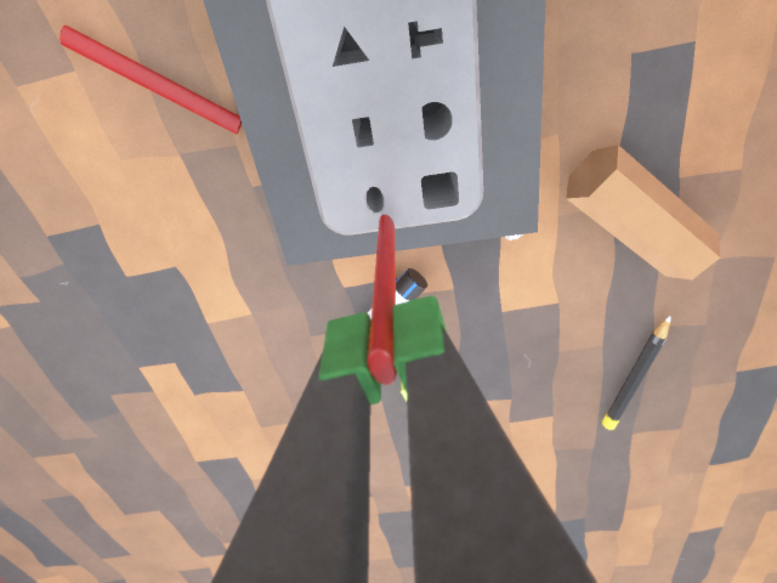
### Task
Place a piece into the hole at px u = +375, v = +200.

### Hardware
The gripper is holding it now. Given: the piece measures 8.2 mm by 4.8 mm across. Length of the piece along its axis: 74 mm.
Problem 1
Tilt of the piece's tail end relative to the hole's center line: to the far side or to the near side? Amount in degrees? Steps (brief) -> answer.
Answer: If it were straight, the piece would be seen about 26° from end-on
It's seen about 20° from end-on
Its tail end leans 26 - 20 = 6° to the near side, so its tip points to the far side
Final answer: Near side, 6°
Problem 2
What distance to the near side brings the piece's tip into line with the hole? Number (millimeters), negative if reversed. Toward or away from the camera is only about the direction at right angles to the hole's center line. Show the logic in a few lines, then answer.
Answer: Tip at (387, 225), hole at (375, 200)
Gap along the axis ≈ 3.4 mm
Pushed straight in, it lands at (387, 221)
Its miss has a component of 20.4 px to the far side
Scale that way ≈ 2.9 px/mm
Offset = 20.4 / 2.9 = 7.0 mm
Final answer: 7.0
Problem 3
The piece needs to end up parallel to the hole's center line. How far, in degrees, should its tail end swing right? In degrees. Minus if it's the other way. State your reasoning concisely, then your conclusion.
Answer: Tip at (387, 225)
50 mm back along its center line: (384, 302)
If it were straight, that would be at (387, 323)
The difference has a component of 3.7 px left
At about 4.43 px/mm, that's 3.7 / 4.43 = 0.8 mm
Its tail end leans asin(0.8 / 50) = 1° that way, so its tip points right
Final answer: 1
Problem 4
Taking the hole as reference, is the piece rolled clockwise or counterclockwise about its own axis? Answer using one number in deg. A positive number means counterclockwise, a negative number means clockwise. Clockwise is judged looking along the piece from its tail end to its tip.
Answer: 8
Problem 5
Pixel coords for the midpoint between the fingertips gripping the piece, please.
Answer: (386, 325)
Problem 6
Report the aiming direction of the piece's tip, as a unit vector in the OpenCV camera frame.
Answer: [0.01, -0.47, 0.88]
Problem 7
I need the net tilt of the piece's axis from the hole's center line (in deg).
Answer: 6°
